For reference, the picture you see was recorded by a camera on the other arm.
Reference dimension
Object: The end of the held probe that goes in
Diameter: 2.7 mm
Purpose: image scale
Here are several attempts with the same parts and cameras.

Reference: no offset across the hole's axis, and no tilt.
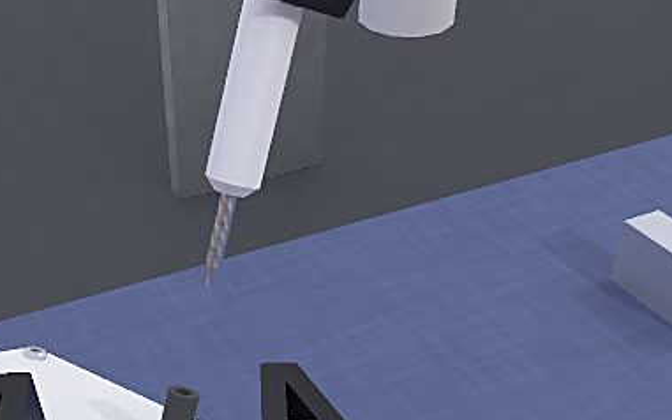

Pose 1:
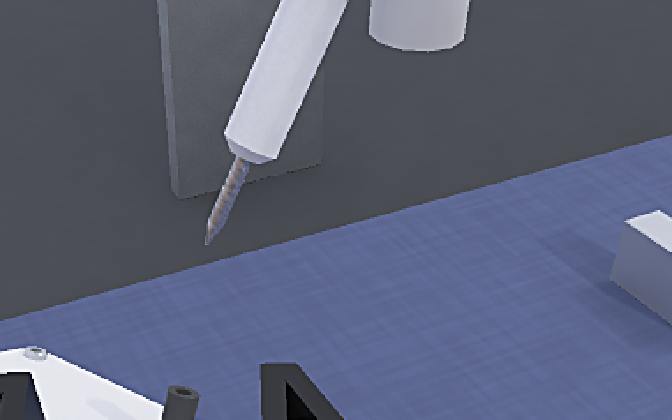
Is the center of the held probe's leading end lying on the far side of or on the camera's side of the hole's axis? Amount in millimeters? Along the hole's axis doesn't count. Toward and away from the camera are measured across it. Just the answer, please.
Camera's side, 1.0 mm
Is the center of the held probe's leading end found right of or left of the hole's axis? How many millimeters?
Left, 2.0 mm
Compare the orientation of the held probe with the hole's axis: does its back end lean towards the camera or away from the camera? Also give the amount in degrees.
Towards, 4°
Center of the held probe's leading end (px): (205, 245)
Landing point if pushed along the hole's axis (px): (172, 391)

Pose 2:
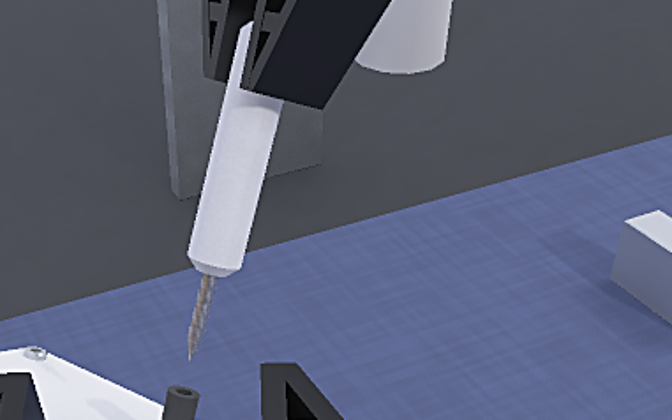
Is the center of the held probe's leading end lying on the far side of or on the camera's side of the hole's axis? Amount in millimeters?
Camera's side, 0.9 mm
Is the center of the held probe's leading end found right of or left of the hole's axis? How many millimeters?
Left, 0.3 mm
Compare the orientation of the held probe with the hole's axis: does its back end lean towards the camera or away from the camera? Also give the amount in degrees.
Away, 1°
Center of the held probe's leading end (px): (189, 360)
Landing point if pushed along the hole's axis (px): (182, 393)

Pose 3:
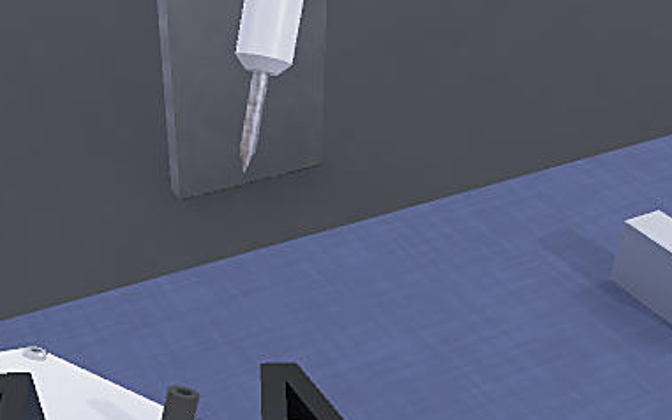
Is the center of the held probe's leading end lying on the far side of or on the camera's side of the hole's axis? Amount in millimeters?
Far side, 0.9 mm
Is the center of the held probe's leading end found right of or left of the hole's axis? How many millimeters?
Right, 1.5 mm
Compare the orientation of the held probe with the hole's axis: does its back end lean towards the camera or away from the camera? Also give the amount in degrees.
Away, 7°
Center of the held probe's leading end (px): (243, 172)
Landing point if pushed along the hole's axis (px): (192, 392)
